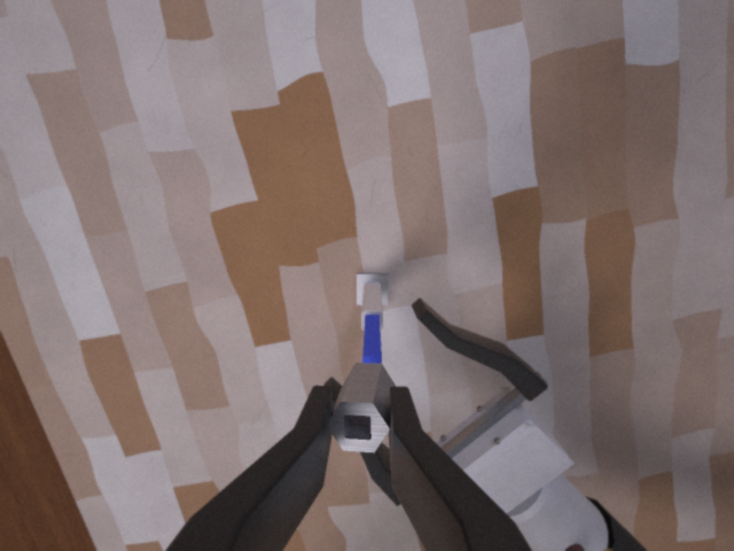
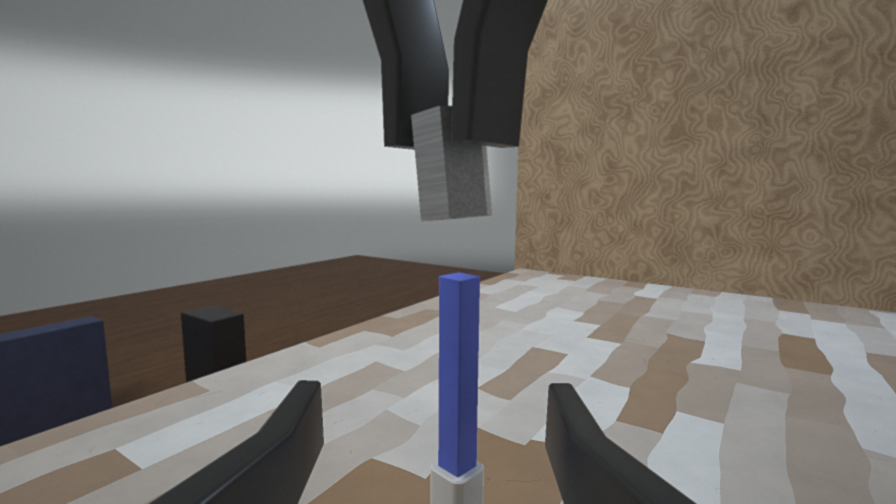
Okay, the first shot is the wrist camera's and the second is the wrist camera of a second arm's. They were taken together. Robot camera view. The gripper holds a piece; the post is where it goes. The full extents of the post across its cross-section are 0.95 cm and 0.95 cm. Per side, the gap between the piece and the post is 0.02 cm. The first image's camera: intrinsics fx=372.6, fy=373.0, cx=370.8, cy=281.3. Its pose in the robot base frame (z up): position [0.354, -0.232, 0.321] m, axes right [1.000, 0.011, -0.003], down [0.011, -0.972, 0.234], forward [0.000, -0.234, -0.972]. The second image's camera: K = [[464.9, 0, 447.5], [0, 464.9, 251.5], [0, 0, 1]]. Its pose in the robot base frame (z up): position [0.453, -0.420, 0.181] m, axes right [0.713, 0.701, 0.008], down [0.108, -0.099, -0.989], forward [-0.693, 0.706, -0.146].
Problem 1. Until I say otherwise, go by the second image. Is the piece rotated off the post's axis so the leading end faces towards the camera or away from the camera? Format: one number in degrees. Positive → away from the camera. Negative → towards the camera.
-5
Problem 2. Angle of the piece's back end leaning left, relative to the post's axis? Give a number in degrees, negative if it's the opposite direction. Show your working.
Leading end at (457, 218)
30 mm back along its center line: (449, 120)
If it were straight, that would be at (458, 118)
The difference has a component of 9.6 px left
At about 3.3 px/mm, that's 9.6 / 3.3 = 2.9 mm
Its back end leans asin(2.9 / 30) = 6° that way, so its leading end points right
=> 6
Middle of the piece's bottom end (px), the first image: (369, 383)
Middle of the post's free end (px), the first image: (372, 365)
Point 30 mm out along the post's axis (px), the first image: (372, 398)
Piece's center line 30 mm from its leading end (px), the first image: (358, 424)
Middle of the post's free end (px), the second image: (459, 276)
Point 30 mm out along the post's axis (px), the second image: (460, 179)
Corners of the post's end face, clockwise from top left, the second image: (438, 276), (458, 272), (481, 276), (460, 281)
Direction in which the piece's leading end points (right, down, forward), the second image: [0.09, 0.99, 0.06]
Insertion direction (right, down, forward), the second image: [-0.01, 0.99, 0.15]
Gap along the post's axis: 18.2 mm
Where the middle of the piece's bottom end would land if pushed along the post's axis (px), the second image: (456, 276)
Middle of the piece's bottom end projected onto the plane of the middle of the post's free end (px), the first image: (369, 365)
